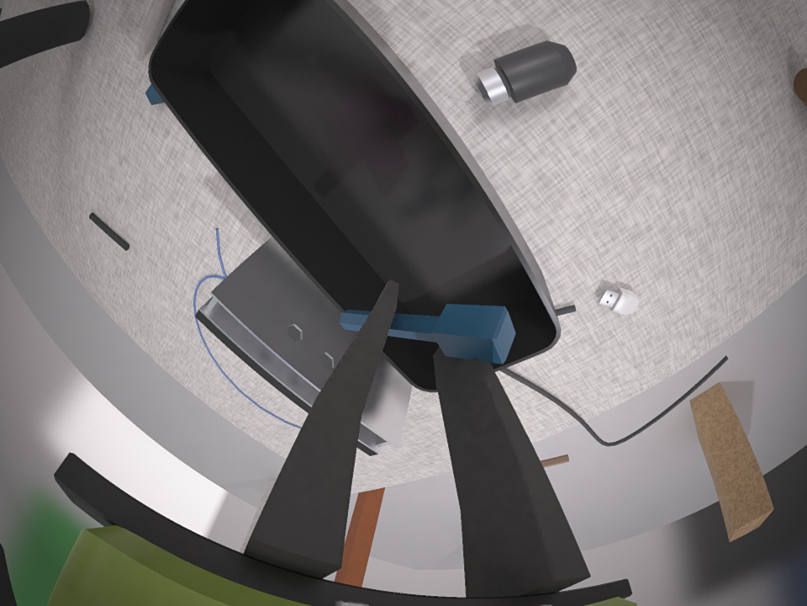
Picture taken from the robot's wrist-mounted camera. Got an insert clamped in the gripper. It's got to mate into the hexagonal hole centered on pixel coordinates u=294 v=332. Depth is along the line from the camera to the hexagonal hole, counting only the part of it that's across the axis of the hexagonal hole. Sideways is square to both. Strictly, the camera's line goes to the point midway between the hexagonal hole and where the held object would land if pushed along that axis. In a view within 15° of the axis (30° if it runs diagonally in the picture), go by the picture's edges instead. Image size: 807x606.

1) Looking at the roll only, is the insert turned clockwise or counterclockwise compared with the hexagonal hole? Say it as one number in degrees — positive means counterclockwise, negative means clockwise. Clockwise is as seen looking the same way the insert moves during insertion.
4

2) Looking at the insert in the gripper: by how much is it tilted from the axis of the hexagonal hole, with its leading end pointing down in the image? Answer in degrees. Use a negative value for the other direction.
-24

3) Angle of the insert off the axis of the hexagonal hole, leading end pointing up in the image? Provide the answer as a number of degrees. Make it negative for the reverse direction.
24

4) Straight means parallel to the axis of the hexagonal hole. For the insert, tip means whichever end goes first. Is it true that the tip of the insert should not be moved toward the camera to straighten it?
No

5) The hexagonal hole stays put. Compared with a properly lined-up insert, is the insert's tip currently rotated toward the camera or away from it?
The tip is rotated 19° away from the camera.

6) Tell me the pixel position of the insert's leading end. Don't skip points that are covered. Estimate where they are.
(346, 319)

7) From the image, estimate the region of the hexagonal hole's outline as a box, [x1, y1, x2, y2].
[287, 324, 302, 341]

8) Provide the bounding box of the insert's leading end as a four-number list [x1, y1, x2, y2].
[339, 310, 353, 328]

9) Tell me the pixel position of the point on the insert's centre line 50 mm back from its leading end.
(436, 329)

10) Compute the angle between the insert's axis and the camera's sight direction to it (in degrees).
40 degrees

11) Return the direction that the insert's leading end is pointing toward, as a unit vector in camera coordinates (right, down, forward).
[-0.77, -0.03, 0.63]

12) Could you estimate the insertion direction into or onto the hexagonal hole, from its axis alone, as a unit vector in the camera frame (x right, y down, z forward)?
[-0.75, 0.46, 0.47]

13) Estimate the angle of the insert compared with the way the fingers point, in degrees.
55 degrees

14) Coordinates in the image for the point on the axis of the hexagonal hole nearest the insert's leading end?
(336, 300)

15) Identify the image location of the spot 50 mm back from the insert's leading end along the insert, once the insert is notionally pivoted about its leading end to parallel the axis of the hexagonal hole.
(431, 262)

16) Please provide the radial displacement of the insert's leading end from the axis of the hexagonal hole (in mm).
9.9 mm

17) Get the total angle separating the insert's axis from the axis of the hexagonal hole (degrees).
30 degrees
